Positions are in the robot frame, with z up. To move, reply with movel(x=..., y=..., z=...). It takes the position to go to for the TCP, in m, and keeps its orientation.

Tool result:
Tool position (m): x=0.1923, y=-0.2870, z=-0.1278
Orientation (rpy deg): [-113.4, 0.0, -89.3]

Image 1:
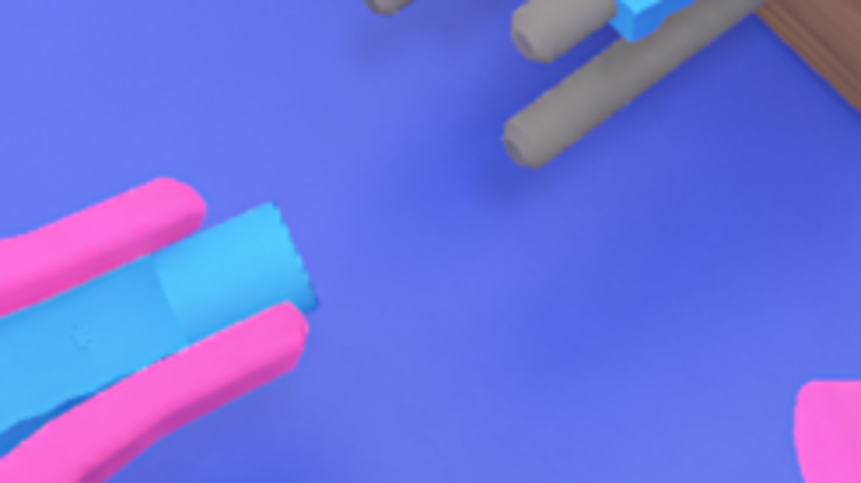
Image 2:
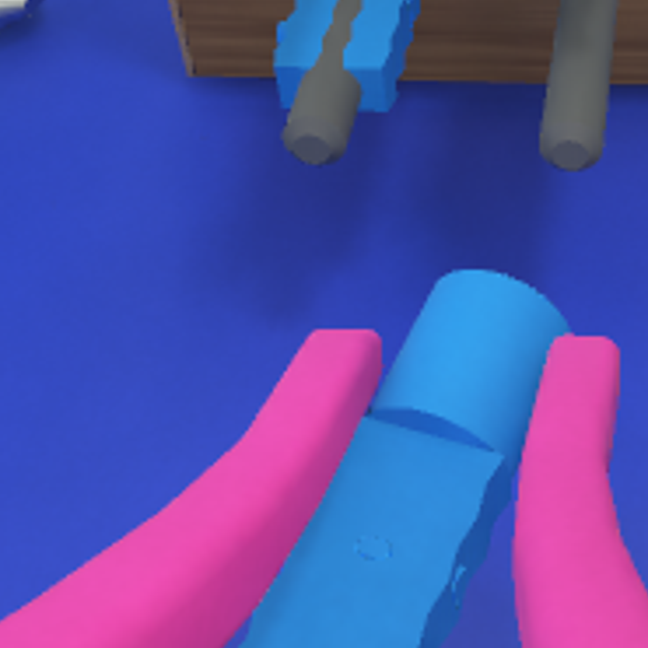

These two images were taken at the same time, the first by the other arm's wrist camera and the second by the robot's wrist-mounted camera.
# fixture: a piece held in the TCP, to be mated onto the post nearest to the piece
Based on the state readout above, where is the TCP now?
x=0.1923, y=-0.2870, z=-0.1278

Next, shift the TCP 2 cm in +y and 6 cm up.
movel(x=0.1923, y=-0.2670, z=-0.0678)
